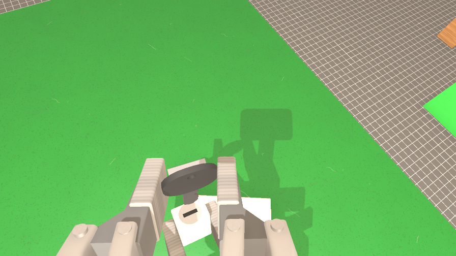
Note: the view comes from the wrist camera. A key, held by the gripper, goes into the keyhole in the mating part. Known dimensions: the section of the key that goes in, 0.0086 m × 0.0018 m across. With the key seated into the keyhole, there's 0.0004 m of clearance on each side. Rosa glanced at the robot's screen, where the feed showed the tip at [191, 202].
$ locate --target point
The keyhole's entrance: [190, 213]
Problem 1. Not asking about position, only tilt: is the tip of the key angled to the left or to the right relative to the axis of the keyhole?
left
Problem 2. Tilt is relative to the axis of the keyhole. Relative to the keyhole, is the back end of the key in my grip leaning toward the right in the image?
Yes
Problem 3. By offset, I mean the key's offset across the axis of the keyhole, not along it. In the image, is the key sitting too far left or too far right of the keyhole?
Right
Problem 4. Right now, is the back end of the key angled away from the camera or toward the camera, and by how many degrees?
Toward the camera, 13 degrees
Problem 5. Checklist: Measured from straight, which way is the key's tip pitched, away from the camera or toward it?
The tip is pitched 13° away from the camera.
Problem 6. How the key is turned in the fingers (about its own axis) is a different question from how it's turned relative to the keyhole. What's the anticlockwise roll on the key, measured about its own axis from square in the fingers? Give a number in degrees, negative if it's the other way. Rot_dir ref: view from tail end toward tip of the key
20
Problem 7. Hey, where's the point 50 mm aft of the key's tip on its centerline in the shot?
[190, 172]
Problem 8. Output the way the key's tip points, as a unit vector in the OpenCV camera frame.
[-0.12, 0.50, 0.86]
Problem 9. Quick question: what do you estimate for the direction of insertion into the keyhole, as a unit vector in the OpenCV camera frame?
[-0.01, 0.68, 0.74]
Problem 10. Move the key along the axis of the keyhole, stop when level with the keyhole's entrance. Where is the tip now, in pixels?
[192, 211]
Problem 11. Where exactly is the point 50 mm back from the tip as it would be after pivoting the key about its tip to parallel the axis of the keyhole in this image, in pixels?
[180, 151]
